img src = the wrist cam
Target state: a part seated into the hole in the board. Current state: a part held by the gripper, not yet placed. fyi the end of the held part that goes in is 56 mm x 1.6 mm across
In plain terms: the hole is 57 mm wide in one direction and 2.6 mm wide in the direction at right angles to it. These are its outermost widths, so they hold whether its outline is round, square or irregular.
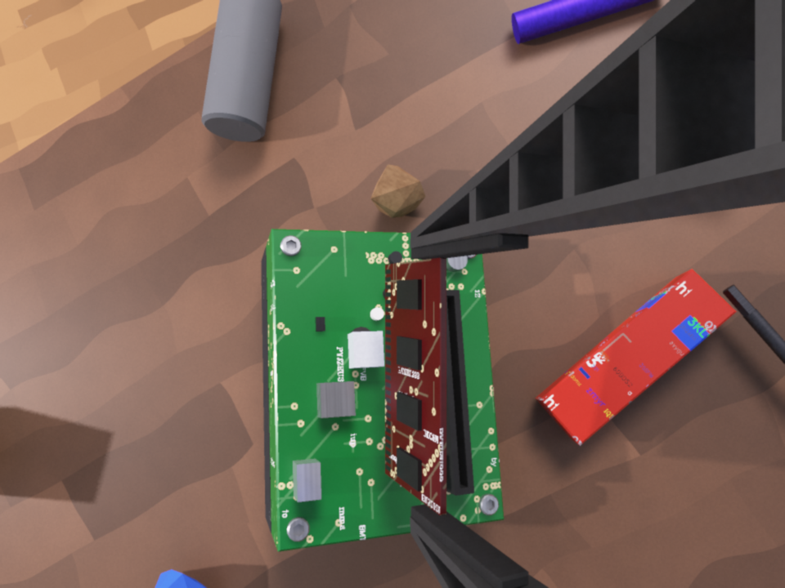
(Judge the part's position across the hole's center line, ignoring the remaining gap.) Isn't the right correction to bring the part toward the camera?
No
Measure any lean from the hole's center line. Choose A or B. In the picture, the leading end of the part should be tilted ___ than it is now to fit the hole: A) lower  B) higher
A
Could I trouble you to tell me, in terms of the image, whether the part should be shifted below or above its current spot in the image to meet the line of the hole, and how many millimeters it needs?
Below, 7 mm
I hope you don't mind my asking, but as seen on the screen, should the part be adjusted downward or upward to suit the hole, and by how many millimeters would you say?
Downward, 7 mm
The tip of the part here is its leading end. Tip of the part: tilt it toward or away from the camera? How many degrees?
Away, 6.3°
